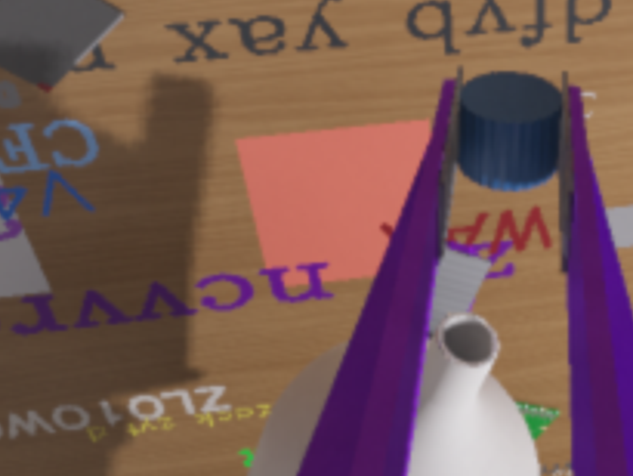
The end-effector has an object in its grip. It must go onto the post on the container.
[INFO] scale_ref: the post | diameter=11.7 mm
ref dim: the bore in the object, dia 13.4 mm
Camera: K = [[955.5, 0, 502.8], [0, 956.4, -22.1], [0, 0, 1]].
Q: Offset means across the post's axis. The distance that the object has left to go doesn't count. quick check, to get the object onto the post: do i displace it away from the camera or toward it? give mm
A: toward the camera, 13.6 mm

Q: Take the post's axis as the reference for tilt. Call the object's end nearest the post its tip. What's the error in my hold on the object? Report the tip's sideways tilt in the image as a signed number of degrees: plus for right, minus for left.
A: 19°

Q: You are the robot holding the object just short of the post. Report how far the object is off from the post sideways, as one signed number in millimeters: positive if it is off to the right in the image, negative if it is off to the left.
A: -7.5 mm

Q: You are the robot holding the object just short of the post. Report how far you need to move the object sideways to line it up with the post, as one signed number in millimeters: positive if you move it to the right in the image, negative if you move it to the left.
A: +7.5 mm

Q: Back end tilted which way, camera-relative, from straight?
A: Away from the camera.

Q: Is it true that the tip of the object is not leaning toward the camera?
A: No

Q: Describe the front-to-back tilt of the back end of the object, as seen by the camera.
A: Leaning away from the camera
